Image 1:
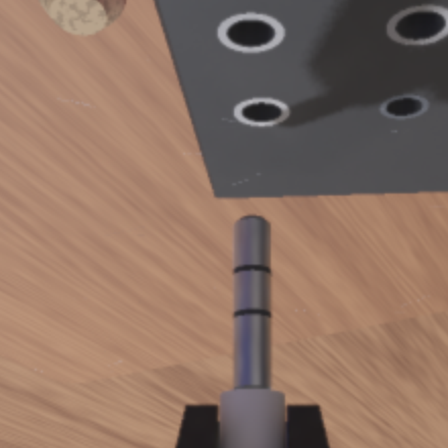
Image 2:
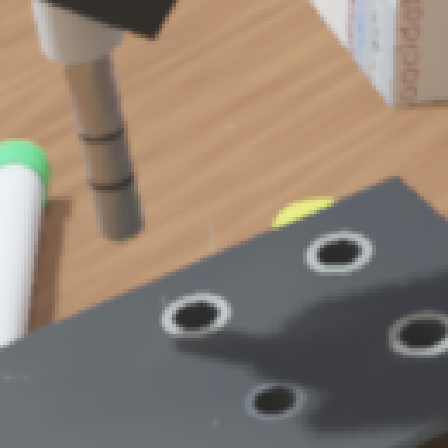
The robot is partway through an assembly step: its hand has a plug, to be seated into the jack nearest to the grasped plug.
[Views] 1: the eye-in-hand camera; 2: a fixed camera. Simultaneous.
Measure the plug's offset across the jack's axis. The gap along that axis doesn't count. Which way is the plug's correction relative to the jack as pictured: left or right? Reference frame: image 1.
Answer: Right
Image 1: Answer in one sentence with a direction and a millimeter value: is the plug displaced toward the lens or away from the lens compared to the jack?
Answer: It is displaced 7.1 mm away from the lens.
